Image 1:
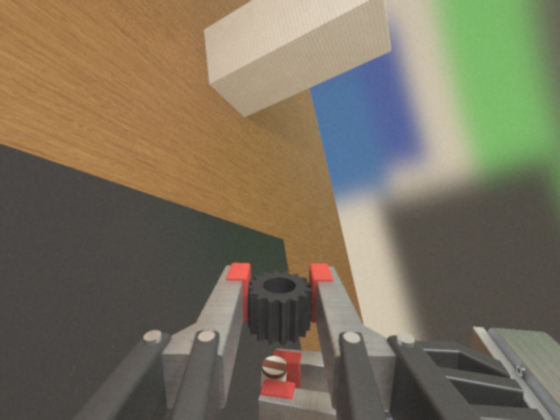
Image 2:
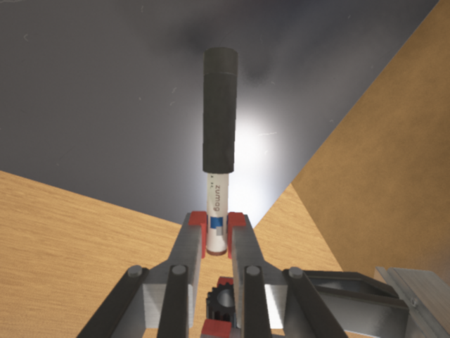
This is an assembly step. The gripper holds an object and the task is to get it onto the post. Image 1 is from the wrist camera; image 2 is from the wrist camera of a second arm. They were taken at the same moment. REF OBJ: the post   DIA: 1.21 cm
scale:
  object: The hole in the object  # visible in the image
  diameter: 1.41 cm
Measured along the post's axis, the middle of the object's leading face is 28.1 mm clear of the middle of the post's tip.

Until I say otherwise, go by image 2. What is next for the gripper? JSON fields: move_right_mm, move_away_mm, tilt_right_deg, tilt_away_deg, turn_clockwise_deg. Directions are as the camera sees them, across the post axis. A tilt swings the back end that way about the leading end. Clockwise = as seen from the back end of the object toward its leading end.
{"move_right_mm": -8.0, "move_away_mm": 1.8, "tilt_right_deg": -2, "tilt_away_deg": -3, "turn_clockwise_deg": 0}
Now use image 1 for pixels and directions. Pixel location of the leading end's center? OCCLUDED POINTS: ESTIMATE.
[279, 324]
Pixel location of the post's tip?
[274, 365]
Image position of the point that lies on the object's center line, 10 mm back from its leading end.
[279, 303]
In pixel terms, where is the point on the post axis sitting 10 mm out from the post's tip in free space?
[275, 347]
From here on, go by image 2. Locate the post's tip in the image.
[216, 250]
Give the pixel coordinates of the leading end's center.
[229, 297]
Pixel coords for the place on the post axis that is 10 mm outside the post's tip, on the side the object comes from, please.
[216, 266]
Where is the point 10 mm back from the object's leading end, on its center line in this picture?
[229, 312]
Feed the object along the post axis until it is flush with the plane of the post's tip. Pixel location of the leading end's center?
[230, 252]
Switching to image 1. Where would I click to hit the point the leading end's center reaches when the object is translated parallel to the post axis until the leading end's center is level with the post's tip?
[275, 378]
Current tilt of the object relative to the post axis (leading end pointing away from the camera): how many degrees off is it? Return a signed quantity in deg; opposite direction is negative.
1.3
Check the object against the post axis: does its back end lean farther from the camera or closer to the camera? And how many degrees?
1.3° closer
